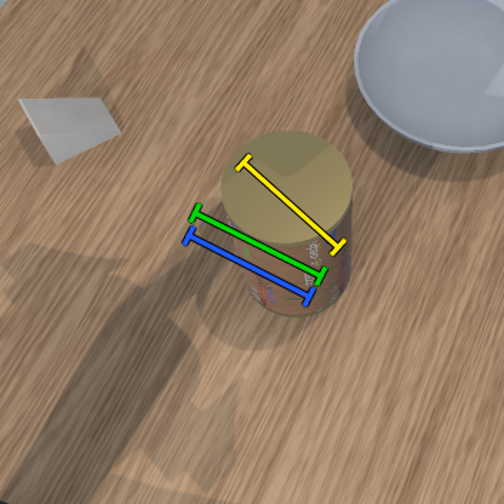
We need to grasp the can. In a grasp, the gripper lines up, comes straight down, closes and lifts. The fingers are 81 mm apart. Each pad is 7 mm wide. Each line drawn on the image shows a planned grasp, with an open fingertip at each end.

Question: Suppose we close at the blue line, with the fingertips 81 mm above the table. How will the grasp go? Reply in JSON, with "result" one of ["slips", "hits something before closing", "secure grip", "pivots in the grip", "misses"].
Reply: {"result": "misses"}
